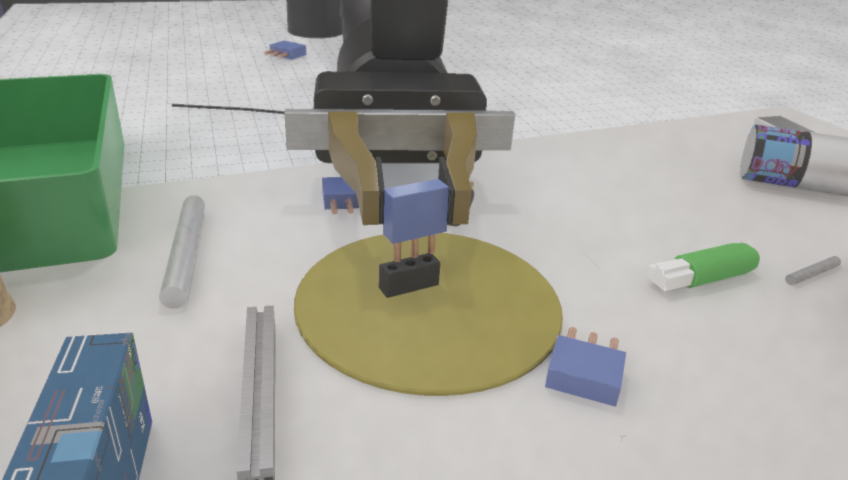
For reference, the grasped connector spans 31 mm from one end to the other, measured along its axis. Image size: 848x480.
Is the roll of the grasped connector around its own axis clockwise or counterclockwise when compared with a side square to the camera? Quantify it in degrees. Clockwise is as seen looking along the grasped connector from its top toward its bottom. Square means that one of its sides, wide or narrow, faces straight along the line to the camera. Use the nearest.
28.2° counterclockwise
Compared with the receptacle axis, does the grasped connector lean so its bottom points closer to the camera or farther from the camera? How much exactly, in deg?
1.9° closer
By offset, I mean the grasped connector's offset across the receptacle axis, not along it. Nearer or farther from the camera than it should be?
farther
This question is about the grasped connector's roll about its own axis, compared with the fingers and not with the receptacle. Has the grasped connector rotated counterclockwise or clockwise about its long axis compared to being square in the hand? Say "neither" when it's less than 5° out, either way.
Counterclockwise
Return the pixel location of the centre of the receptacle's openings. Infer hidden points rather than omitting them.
[410, 262]
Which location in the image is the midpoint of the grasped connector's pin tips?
[414, 256]
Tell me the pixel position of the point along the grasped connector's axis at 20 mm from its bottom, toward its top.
[415, 213]
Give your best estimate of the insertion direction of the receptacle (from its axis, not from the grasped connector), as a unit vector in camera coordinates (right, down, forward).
[-0.05, 0.86, 0.50]
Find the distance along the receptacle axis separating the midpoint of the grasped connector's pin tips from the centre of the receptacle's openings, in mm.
1.6
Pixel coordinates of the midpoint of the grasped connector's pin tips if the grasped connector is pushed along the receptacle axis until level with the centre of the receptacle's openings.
[414, 259]
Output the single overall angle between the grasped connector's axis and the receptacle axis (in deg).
2.2
